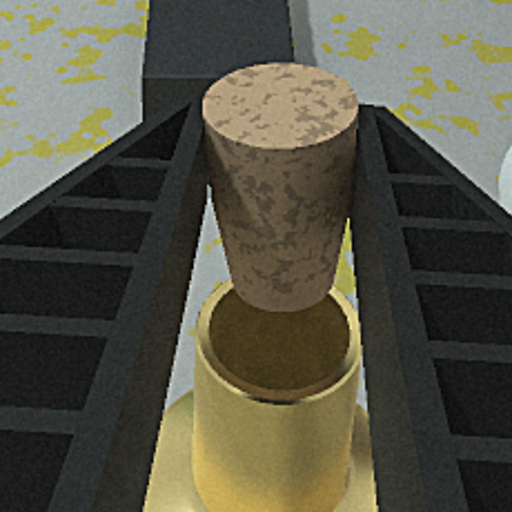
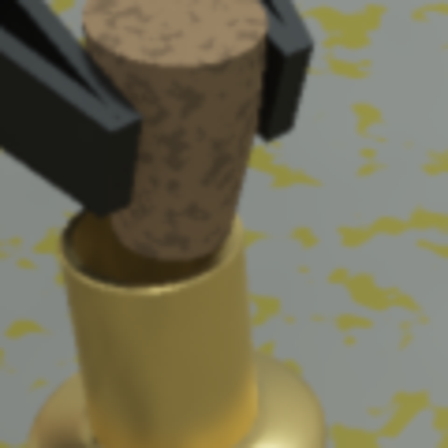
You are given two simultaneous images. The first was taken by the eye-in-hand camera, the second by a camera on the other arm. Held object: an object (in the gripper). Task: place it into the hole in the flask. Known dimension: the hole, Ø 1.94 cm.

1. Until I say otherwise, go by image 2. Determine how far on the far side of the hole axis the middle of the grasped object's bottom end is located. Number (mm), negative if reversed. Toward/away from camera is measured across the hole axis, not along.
-5

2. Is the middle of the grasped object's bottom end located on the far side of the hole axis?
no

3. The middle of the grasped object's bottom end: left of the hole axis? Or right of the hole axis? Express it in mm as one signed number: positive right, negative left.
3

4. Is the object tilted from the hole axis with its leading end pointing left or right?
left

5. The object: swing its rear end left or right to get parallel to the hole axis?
left
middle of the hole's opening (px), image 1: (279, 329)
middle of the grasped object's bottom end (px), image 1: (282, 274)
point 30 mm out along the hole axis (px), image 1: (291, 159)
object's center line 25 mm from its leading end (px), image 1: (280, 122)
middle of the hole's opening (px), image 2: (150, 234)
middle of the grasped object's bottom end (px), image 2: (172, 223)
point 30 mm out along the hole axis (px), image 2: (121, 15)
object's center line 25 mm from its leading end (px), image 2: (174, 40)
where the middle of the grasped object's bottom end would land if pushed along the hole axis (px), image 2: (176, 253)
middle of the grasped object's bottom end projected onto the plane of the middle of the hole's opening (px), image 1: (281, 297)
